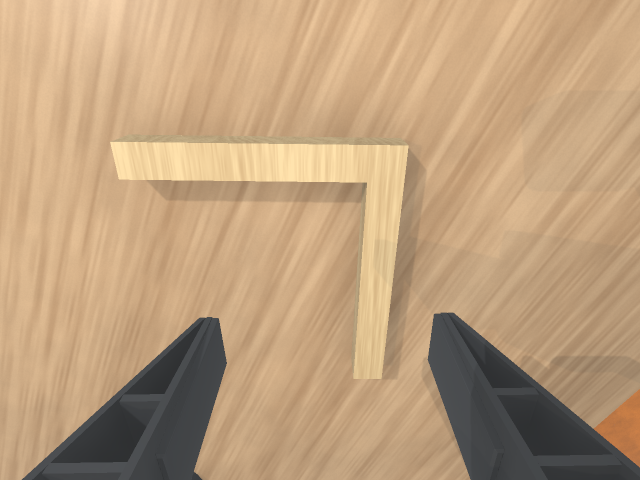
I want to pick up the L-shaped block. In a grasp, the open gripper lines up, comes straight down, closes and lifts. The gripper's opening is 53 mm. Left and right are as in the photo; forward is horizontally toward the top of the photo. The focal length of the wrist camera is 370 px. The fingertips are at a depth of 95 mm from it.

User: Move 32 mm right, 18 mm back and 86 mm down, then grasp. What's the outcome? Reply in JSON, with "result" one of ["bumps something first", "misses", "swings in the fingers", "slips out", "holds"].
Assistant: {"result": "misses"}

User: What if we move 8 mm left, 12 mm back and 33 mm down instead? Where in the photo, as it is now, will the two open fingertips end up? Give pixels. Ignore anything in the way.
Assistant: (226, 303) and (377, 300)

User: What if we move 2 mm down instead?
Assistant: (225, 336) and (428, 332)

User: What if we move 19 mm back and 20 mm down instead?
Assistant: (244, 342) and (406, 339)

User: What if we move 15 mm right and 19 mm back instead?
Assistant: (284, 391) and (474, 388)

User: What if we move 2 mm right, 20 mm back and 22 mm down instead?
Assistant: (251, 343) and (411, 340)

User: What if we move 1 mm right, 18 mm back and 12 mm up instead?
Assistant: (224, 429) and (438, 426)
